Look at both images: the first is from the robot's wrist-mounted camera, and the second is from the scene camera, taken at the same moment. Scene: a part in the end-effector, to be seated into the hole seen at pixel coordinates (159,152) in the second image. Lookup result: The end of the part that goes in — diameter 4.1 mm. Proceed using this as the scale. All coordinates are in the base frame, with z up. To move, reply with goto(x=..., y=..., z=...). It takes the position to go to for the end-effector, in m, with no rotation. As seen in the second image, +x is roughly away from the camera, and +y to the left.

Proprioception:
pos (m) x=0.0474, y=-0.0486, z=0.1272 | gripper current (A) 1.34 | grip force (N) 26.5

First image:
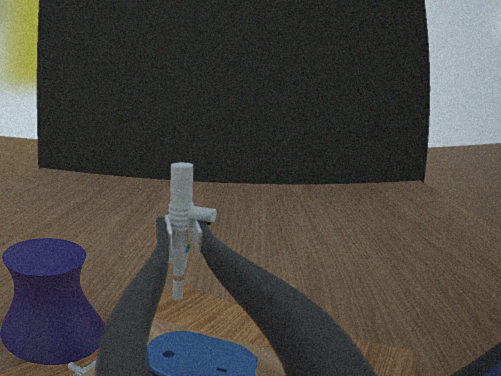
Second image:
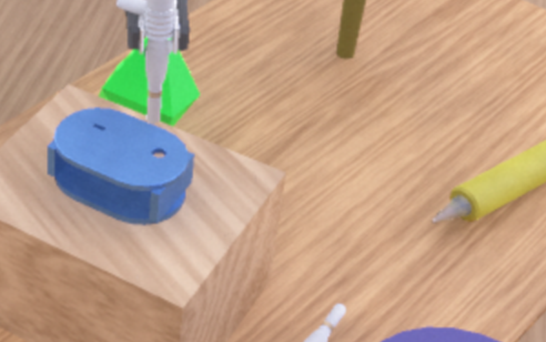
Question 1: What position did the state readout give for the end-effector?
x=0.0474, y=-0.0486, z=0.1272

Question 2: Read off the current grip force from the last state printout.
26.5 N

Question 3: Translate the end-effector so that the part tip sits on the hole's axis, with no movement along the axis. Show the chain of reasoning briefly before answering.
Now at x=0.0474, y=-0.0486, z=0.1272
Move by x=0.0104, y=-0.0042, z=0.0000
x: 0.0474 + 0.0104 = 0.0578
y: -0.0486 - 0.0042 = -0.0528
z: 0.1272 + 0.0000 = 0.1272
Final answer: goto(x=0.0578, y=-0.0528, z=0.1272)
